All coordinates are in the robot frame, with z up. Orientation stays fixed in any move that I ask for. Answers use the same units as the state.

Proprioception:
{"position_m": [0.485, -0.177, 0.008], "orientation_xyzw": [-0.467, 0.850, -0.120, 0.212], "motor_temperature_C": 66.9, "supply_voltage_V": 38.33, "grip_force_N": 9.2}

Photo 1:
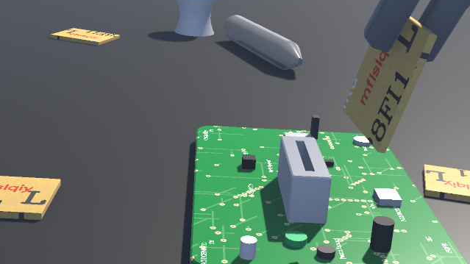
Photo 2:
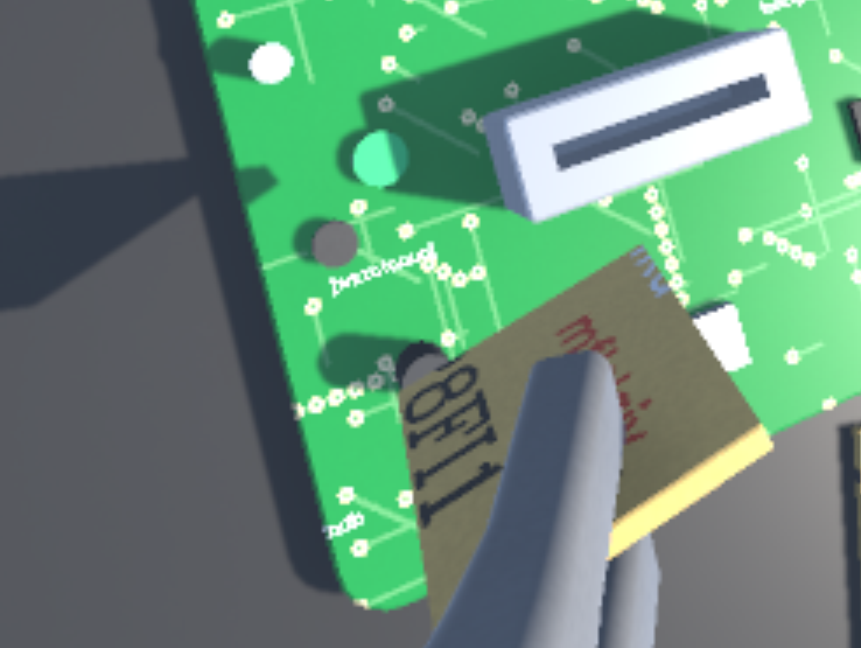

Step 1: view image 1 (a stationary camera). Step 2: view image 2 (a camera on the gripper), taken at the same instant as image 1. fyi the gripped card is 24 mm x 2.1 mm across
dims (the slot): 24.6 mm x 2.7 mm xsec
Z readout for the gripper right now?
0.008 m
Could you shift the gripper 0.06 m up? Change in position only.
[0.000, 0.000, 0.060]
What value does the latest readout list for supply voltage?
38.33 V
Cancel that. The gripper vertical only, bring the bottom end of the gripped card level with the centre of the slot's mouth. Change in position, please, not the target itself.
[0.000, 0.000, -0.016]
